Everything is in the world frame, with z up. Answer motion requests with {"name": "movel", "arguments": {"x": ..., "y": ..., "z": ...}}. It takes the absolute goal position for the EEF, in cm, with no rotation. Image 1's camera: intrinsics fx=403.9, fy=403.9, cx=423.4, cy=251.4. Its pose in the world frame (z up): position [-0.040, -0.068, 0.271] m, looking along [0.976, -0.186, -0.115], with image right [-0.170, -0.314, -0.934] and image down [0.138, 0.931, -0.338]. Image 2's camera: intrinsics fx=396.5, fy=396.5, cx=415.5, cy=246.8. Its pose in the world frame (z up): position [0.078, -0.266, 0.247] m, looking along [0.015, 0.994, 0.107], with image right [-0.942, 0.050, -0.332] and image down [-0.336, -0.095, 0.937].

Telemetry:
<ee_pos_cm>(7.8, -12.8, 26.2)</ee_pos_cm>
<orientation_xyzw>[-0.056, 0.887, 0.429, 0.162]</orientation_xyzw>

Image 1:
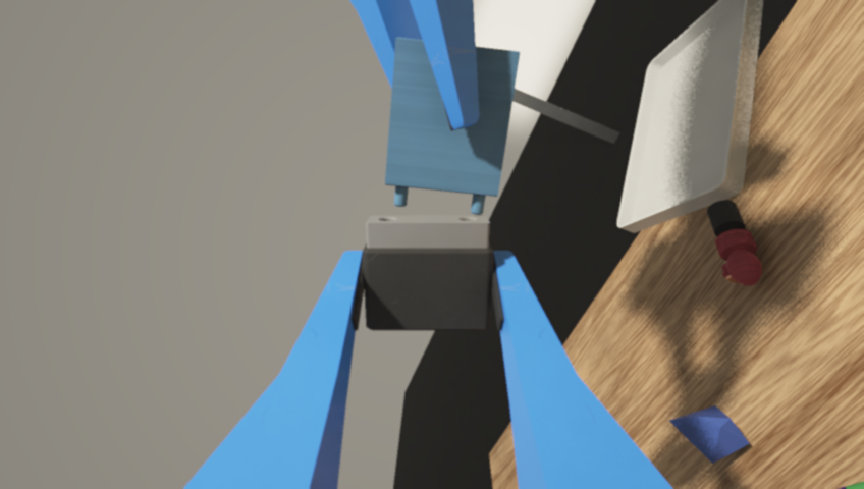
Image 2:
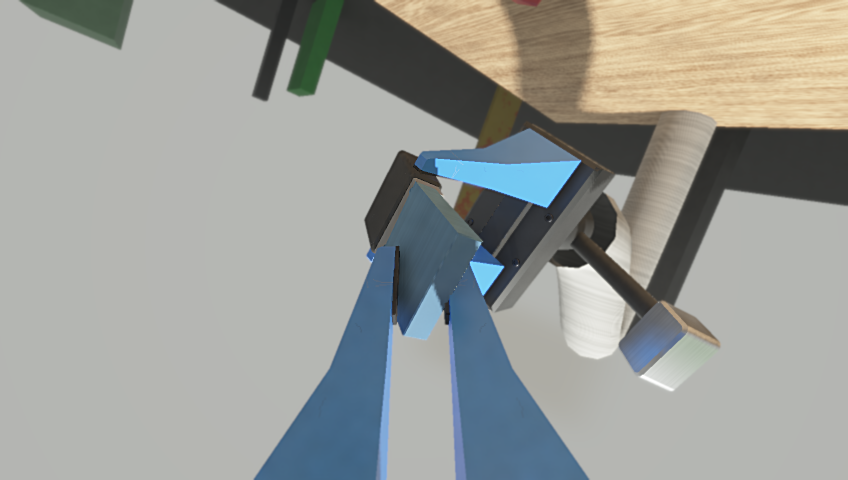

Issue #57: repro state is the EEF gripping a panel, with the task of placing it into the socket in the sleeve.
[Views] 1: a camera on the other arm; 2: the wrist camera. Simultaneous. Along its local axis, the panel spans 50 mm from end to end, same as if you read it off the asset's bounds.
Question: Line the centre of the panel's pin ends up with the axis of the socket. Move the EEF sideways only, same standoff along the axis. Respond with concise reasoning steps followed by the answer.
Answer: Now at (7.8, -12.8, 26.2)
Move by (-0.5, 0.4, 0.4)
x: 7.8 - 0.5 = 7.3
y: -12.8 + 0.4 = -12.4
z: 26.2 + 0.4 = 26.6
Final answer: {"name": "movel", "arguments": {"x": 7.3, "y": -12.4, "z": 26.6}}

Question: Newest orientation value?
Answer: [-0.056, 0.887, 0.429, 0.162]

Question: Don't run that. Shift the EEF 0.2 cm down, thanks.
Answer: {"name": "movel", "arguments": {"x": 7.8, "y": -12.8, "z": 26.0}}
